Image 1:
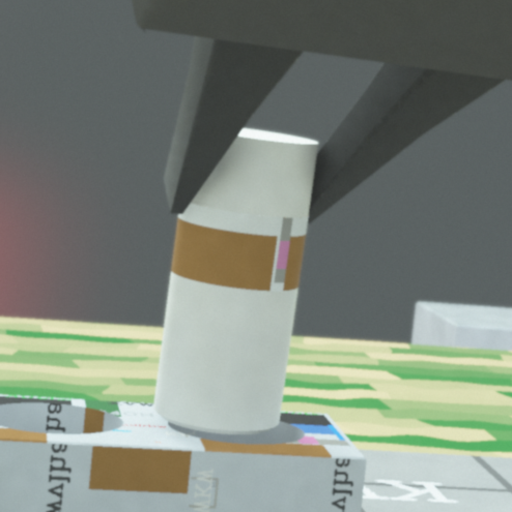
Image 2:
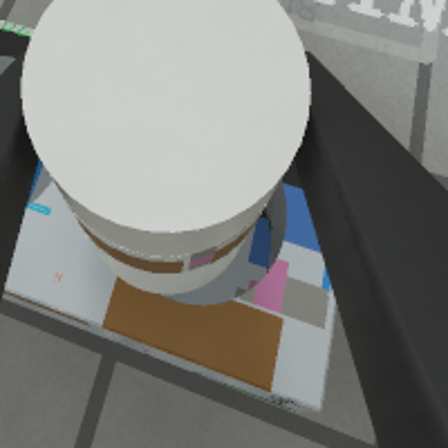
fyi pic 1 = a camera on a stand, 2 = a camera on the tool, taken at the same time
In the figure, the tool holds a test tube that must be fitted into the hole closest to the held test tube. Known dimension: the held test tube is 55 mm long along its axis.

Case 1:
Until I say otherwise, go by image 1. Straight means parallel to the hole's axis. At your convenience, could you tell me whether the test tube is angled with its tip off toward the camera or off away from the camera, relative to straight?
Away
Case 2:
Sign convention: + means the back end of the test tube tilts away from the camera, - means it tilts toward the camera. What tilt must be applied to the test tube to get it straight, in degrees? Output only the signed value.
+2
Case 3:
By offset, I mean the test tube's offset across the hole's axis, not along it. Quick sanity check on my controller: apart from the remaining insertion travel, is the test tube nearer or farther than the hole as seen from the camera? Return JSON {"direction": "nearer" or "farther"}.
{"direction": "nearer"}
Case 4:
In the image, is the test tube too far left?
Yes
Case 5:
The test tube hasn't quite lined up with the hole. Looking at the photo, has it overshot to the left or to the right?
It has overshot to the left.
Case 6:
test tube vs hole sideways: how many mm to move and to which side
4 mm, right
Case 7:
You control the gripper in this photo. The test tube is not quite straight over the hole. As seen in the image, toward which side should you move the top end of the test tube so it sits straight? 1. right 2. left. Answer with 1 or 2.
2
